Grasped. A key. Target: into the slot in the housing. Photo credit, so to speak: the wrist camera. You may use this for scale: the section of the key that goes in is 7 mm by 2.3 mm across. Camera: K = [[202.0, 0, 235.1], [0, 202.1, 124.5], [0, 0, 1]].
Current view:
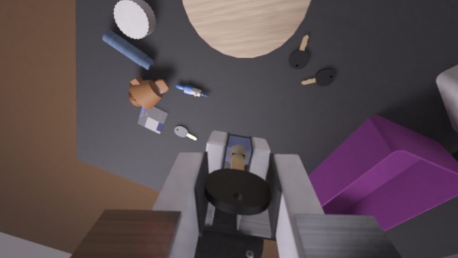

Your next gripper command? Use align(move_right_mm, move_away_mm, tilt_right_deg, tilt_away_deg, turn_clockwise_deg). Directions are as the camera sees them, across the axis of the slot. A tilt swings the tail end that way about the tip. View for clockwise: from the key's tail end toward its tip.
align(0.0, 0.1, 0, 0, 0)

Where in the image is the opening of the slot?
(238, 155)

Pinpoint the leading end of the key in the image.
(238, 155)

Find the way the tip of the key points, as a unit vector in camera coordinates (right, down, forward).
[0.02, -0.25, 0.97]

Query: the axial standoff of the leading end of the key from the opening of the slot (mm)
0.2

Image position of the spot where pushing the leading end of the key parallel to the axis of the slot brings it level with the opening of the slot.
(238, 155)

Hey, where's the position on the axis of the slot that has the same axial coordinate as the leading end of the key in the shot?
(238, 156)

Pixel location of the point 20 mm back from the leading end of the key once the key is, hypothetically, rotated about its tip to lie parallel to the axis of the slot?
(238, 173)

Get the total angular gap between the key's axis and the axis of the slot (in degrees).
0.1
